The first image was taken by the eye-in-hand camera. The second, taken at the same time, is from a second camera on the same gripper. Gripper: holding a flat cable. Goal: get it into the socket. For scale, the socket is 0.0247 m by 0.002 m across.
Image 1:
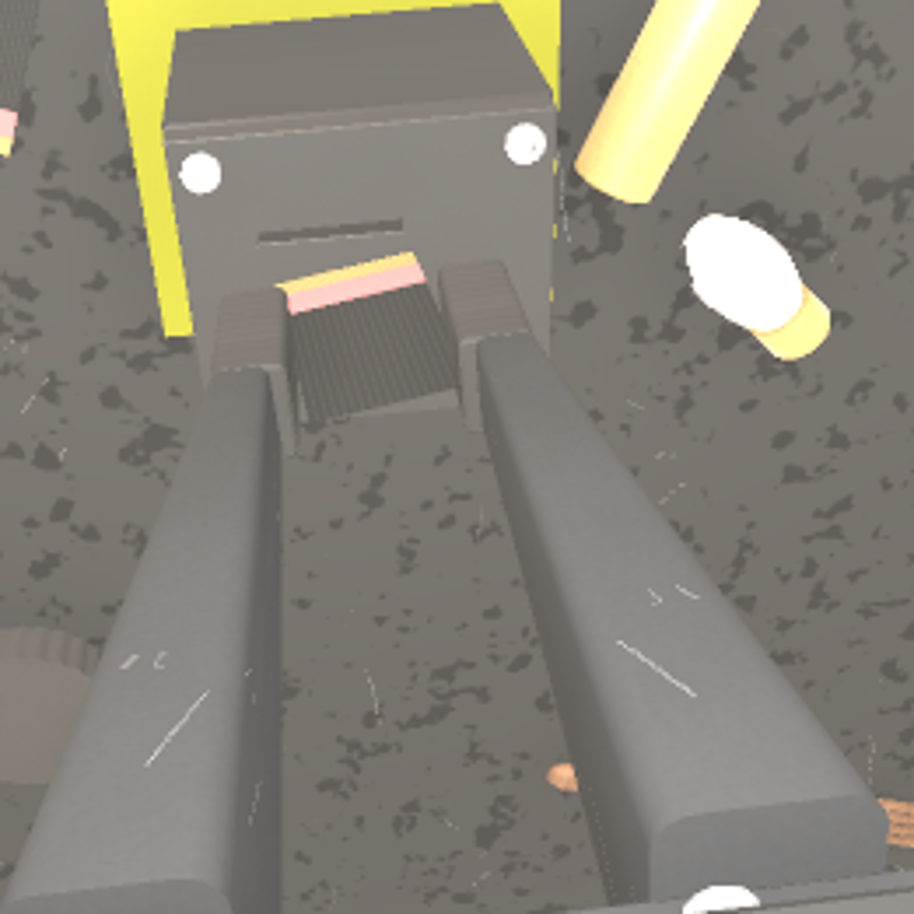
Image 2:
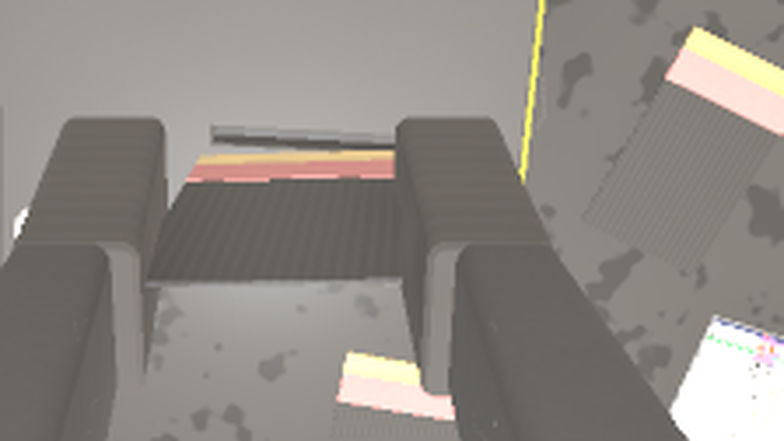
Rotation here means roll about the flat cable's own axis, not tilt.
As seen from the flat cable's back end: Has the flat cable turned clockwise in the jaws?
no
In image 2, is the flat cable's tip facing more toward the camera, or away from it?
away
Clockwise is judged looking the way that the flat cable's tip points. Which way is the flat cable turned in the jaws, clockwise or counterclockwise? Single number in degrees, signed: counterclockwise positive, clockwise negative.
+3.5
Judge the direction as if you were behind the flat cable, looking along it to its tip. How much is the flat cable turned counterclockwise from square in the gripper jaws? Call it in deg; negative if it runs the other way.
+3.5
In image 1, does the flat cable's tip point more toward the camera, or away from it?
away
